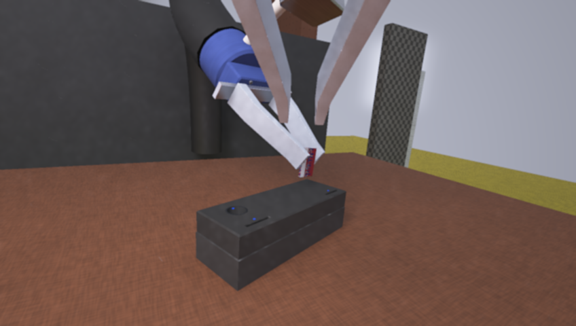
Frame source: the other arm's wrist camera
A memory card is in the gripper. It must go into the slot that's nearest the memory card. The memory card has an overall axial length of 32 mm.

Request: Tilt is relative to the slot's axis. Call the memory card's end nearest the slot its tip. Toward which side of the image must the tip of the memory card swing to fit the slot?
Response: Right

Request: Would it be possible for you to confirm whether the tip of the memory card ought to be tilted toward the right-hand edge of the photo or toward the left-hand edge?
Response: It ought to be tilted toward the right-hand edge.

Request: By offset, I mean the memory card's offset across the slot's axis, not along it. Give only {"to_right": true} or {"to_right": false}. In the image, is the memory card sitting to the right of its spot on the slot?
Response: {"to_right": false}

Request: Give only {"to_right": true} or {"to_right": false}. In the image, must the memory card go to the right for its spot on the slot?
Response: {"to_right": true}

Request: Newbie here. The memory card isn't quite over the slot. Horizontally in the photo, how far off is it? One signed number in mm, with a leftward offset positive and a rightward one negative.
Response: +30.1 mm

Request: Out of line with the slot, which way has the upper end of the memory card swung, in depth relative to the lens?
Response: Away from the lens
